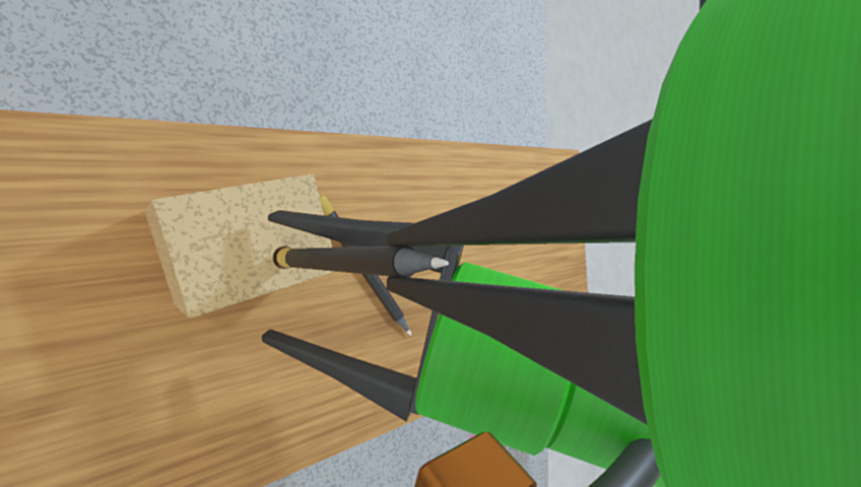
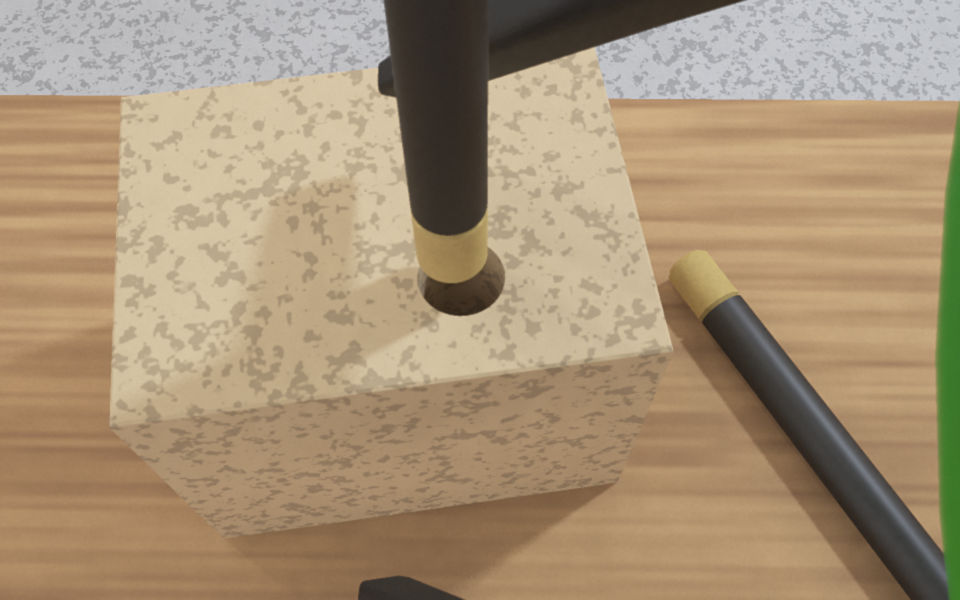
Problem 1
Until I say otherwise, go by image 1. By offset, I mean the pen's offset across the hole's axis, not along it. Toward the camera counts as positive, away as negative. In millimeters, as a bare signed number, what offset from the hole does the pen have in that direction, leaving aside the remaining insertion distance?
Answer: 1.2
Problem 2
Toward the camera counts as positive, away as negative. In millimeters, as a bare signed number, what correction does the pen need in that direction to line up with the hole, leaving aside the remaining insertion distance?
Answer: -1.2
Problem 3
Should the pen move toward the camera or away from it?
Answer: away
